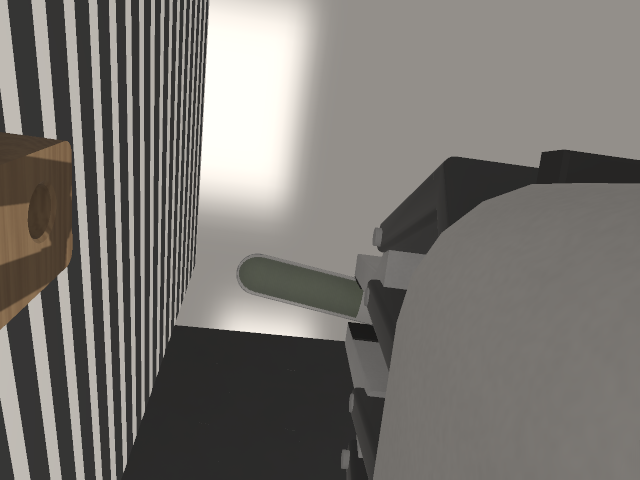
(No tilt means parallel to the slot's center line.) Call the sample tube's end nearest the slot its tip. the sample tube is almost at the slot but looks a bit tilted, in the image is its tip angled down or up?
its tip is angled up.
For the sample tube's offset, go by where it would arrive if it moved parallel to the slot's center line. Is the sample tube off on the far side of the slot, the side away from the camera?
Yes
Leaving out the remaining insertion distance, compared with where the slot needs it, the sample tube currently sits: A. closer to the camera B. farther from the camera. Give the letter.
B
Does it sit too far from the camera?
Yes.
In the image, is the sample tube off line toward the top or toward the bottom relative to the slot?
Toward the bottom
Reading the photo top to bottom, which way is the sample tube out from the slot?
Toward the bottom
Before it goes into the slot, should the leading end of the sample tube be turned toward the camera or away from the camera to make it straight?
toward
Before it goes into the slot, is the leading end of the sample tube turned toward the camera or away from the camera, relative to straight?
away
